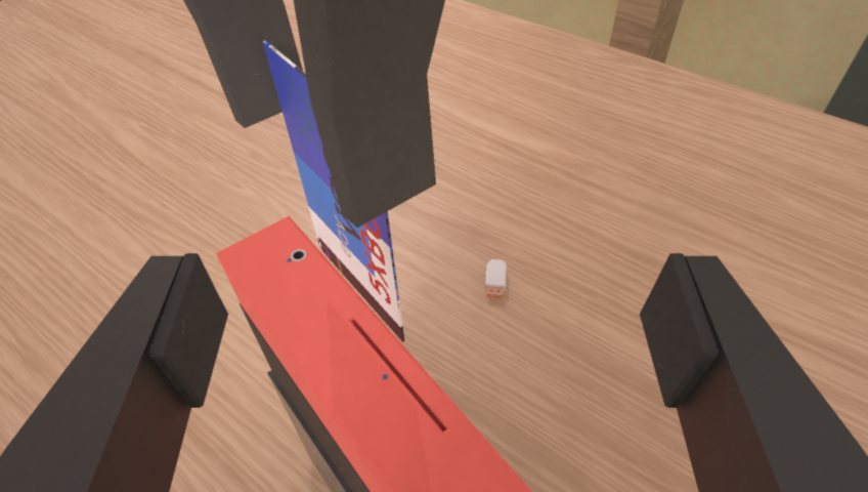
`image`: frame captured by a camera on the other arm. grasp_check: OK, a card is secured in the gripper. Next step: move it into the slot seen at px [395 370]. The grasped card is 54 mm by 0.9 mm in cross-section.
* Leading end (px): (359, 292)
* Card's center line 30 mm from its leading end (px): (347, 235)
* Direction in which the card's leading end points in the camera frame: [0.03, 0.66, 0.75]
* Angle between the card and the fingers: 8°
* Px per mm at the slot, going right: 2.9
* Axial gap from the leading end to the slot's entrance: 10.4 mm
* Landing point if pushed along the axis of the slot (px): (363, 309)
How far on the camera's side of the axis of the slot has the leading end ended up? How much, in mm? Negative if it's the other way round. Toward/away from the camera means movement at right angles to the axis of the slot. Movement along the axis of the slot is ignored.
-28.2
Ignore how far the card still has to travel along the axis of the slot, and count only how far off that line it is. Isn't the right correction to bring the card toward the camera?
Yes
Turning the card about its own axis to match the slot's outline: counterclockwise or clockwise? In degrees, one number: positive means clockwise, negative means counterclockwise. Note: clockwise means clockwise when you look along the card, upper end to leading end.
0
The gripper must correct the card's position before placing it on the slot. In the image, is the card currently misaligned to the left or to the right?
To the left
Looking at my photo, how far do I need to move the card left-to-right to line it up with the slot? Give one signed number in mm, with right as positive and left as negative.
+6.9 mm
